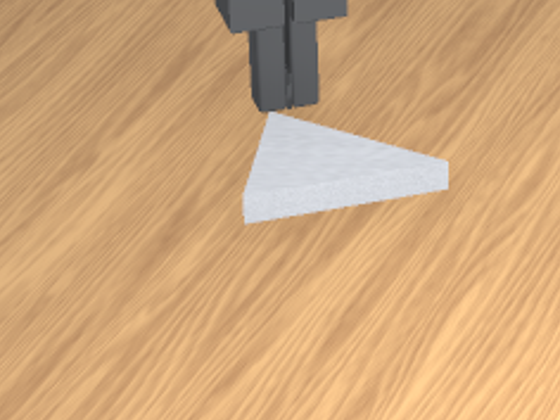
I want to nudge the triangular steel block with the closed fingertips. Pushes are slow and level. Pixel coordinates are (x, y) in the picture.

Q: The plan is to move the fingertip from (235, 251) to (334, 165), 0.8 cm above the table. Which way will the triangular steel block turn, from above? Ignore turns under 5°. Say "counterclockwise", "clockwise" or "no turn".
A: no turn
